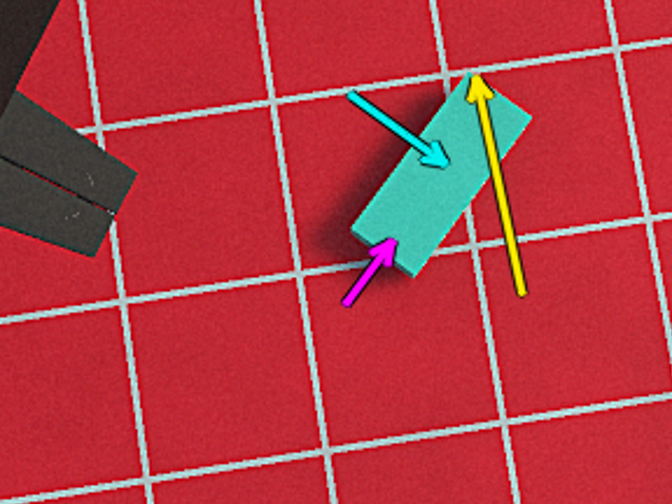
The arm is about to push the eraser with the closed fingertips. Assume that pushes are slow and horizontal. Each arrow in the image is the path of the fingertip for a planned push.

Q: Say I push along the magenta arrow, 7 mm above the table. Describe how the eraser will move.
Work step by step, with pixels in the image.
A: The push goes from [346, 303] to [391, 242].
In the image, it goes mostly up.
The center of mass is at [440, 176].
The push's line passes through the center of mass.
Pushing up, through the center of mass, slides it with almost no turn.
Answer: It slides along with almost no turn.
